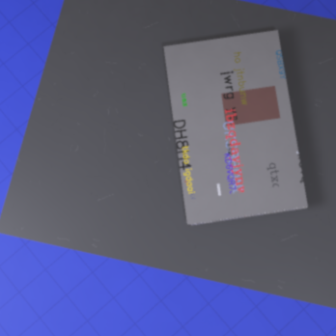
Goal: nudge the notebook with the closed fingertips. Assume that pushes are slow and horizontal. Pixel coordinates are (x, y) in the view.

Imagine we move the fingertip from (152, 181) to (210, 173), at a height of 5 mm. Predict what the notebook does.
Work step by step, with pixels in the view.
In the view, it goes mostly right.
The center of mass is at (234, 126).
The push's line passes below the center of mass.
Pushing right, below the center of mass, turns it counterclockwise.
Answer: It slides, and turns counterclockwise by about 10° (seen from above).
